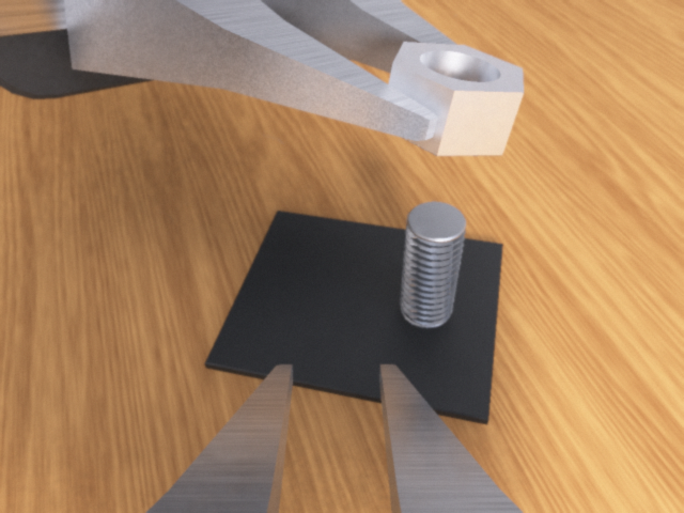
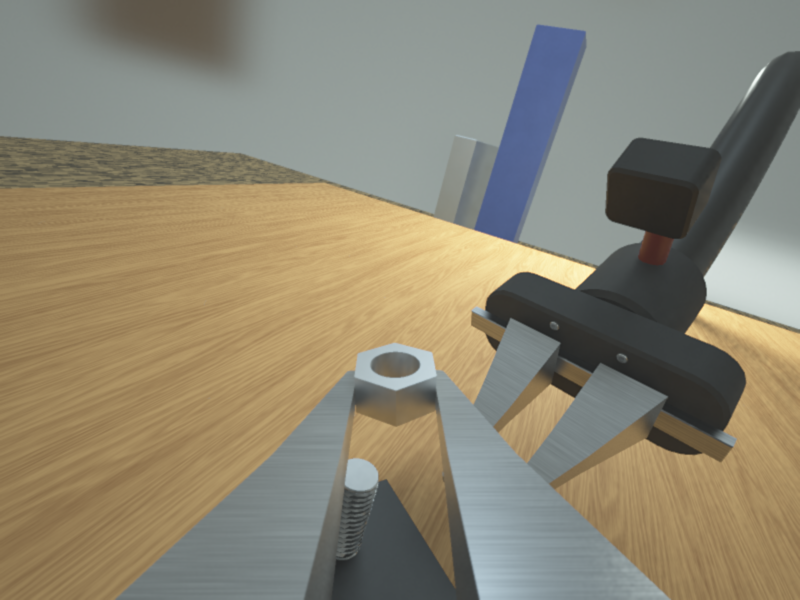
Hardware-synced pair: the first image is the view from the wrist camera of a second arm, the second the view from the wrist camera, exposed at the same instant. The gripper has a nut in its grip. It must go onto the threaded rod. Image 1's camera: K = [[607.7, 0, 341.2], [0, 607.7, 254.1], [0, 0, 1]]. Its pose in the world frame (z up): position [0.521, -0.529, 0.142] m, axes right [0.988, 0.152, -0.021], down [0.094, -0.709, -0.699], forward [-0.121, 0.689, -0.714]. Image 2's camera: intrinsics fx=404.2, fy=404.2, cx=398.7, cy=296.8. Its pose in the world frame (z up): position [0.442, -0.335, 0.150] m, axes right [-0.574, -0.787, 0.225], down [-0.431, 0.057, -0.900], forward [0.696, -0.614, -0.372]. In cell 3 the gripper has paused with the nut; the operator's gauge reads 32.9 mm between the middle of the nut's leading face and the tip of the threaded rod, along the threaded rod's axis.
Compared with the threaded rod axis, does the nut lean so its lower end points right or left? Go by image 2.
right
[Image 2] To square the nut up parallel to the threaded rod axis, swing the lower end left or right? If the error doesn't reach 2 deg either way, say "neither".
left
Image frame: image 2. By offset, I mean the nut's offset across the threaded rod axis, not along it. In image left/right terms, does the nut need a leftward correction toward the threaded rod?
Yes
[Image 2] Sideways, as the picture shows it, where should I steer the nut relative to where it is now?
Further left
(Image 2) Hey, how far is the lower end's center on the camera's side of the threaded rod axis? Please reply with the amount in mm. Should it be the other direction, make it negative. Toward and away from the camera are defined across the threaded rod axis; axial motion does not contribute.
-3.9
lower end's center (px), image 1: (443, 127)
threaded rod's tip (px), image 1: (436, 219)
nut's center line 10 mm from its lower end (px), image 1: (455, 82)
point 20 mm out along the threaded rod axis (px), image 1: (444, 157)
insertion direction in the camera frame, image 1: [0.02, 0.70, 0.71]
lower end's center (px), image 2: (395, 398)
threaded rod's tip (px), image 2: (358, 473)
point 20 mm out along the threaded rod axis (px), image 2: (369, 431)
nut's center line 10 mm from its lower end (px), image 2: (395, 373)
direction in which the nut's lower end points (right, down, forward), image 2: [0.00, 0.93, 0.37]
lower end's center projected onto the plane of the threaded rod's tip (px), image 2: (375, 470)
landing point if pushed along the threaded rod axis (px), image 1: (430, 237)
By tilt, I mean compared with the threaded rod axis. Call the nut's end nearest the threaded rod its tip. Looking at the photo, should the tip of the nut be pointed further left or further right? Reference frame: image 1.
It should be pointed further right.
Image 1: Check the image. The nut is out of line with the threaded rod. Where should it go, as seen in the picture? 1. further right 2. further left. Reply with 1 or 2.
1
